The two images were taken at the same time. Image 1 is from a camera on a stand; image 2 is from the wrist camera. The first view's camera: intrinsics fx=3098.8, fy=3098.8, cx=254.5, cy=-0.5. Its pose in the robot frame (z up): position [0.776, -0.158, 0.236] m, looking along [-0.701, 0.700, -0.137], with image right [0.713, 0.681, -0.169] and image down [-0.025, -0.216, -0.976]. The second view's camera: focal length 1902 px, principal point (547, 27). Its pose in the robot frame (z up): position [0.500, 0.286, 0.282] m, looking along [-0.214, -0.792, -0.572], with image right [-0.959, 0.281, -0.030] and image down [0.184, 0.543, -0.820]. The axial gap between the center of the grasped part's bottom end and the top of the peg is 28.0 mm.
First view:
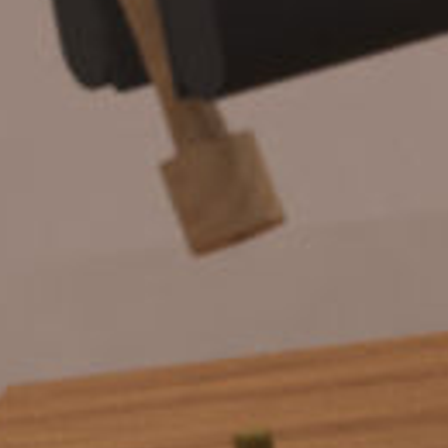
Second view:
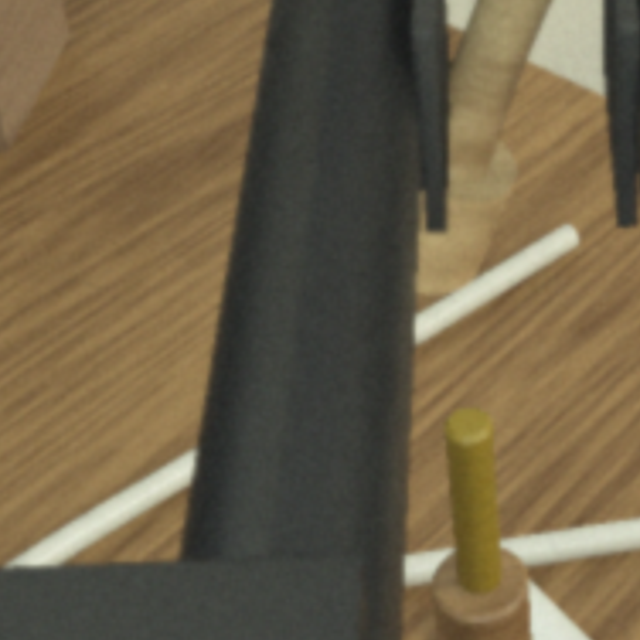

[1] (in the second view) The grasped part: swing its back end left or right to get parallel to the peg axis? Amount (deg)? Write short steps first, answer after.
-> Lower end at (415, 249)
30 mm back along its center line: (502, 28)
If it were straight, that would be at (394, 20)
The difference has a component of 107.4 px right
At about 10.11 px/mm, that's 107.4 / 10.11 = 10.6 mm
Its back end leans asin(10.6 / 30) = 21° that way, so its lower end points left
Final answer: Left, 21°

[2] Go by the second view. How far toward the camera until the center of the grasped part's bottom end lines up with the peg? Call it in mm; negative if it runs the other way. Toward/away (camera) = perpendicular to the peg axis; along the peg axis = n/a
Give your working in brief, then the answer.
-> The second view: lower end at (415, 249), peg at (468, 421)
The first view: lower end at (239, 238), peg at (250, 430)
Let g be the gap along the axis, d the offset away from the second view's camera, and s the offset to the right in the second view
s ≈ -4.2 mm
In the second view it looks 18.6 mm out along the axis: 0.69 g + 0.73 d + 0.01 s = 18.6
In the first view it looks 26.1 mm out along the axis: 0.96 g - 0.15 d + 0.23 s = 26.1
Solving: g = 28.0 mm, d = -1.0 mm
Final answer: -1.0

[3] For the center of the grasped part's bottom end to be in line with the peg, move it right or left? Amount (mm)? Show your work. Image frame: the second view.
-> Lower end at (415, 249), peg at (468, 421)
Gap along the axis ≈ 28.0 mm
Pushed straight on, it lands at (432, 430)
Its miss has a component of 36.6 px left
Scale that way ≈ 8.62 px/mm
Offset = 36.6 / 8.62 = 4.2 mm
Final answer: Right, 4.2 mm
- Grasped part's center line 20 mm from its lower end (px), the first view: (188, 104)
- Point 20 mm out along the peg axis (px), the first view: (226, 293)
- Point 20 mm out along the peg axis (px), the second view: (458, 294)
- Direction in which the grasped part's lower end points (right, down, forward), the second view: [-0.32, 0.79, 0.52]
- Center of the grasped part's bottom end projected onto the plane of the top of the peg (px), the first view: (273, 432)

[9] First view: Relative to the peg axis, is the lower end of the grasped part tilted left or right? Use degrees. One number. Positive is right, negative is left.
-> 11

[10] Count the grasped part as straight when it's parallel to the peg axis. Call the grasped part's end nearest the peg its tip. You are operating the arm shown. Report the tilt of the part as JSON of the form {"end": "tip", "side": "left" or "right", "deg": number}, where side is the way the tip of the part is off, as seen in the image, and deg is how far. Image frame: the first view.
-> {"end": "tip", "side": "right", "deg": 11}
